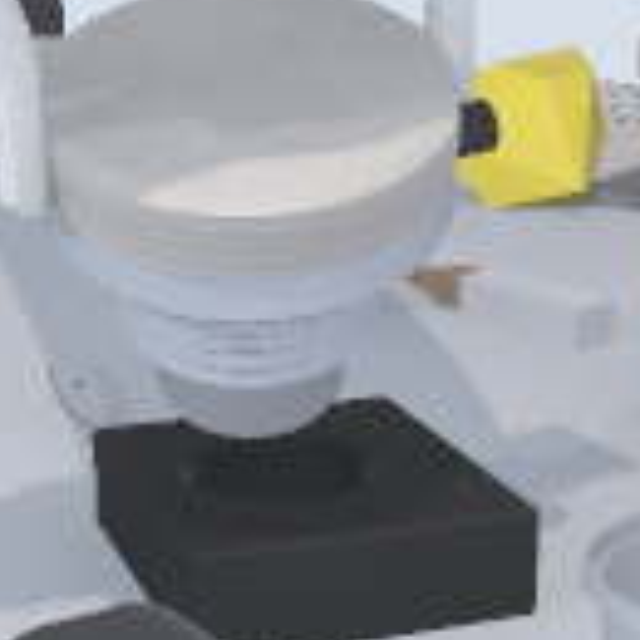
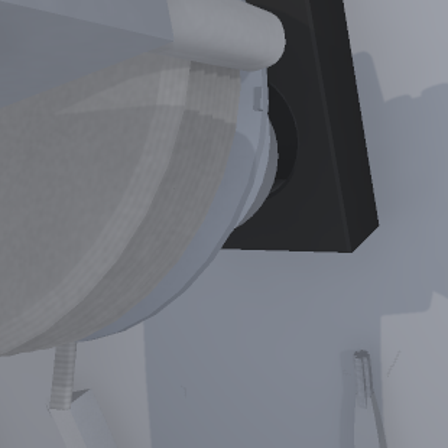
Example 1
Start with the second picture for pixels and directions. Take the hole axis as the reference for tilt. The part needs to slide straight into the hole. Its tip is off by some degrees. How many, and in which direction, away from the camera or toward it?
14 degrees, away from the camera.

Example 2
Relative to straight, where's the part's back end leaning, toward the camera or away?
It's leaning toward the camera.

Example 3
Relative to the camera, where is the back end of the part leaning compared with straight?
Toward the camera

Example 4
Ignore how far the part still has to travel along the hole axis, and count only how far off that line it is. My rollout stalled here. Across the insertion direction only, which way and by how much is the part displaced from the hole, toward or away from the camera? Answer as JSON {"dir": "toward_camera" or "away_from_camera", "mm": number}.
{"dir": "toward_camera", "mm": 3.0}

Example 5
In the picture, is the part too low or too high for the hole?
It's too low in the picture.

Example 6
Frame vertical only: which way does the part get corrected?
Toward the top

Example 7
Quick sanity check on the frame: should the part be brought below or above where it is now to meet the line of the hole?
Above

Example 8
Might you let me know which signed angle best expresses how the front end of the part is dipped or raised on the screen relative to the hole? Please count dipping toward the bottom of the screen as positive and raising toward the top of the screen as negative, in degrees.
+21°

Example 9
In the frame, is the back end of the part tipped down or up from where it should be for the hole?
up

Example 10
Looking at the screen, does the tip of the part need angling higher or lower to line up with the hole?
Higher
